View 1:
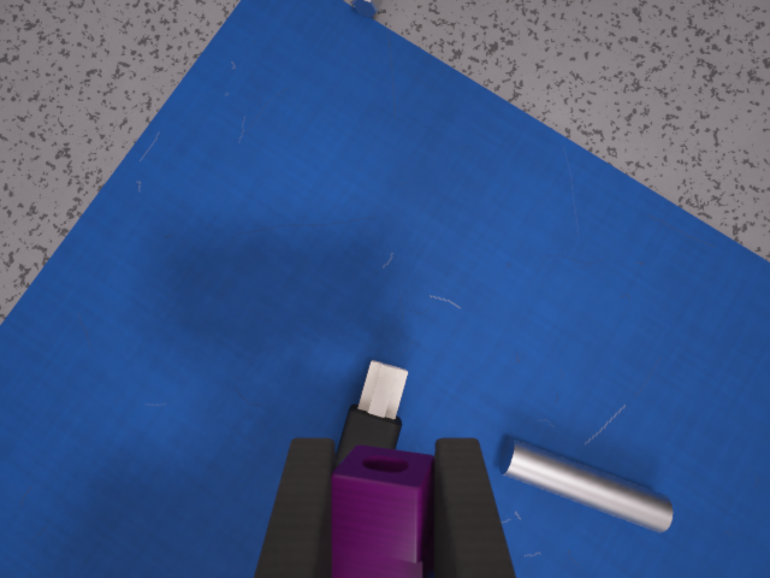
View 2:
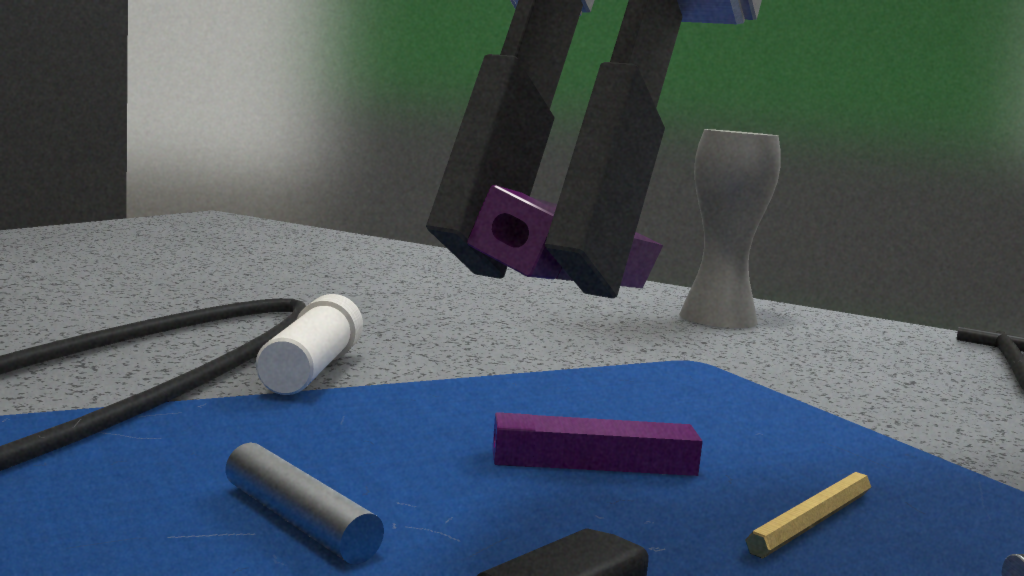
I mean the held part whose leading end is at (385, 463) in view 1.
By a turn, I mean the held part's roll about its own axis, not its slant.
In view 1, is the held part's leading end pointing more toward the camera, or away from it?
Toward

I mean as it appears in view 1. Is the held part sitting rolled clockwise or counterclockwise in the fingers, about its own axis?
Clockwise
